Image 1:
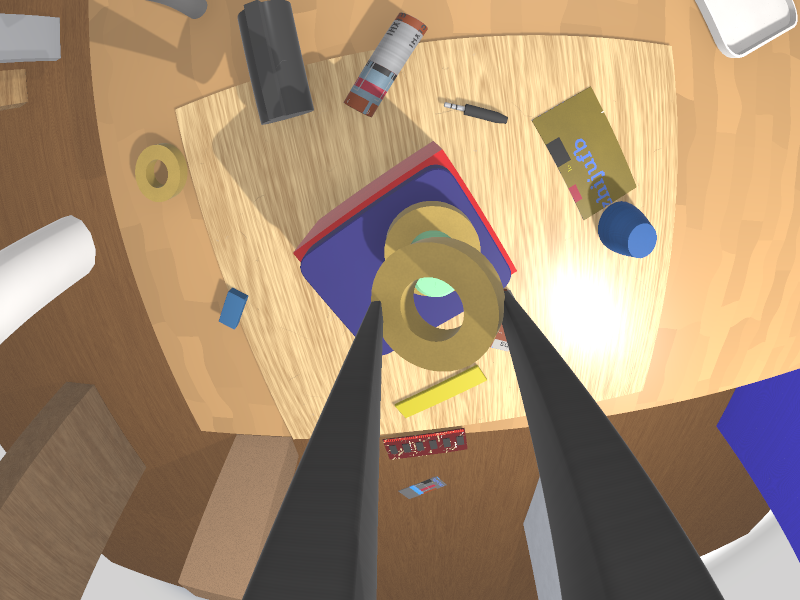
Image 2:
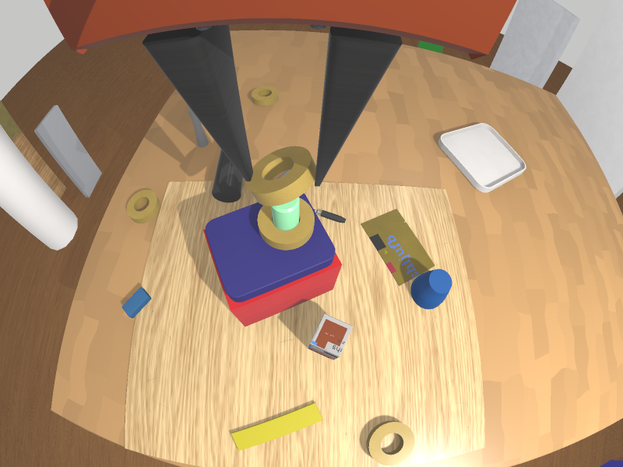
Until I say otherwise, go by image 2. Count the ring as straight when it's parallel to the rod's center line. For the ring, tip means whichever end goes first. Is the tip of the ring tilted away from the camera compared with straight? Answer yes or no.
no
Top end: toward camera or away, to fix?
toward
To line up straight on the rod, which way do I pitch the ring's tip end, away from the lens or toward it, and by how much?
Away from the lens, 14°
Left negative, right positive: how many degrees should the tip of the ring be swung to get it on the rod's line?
-22°
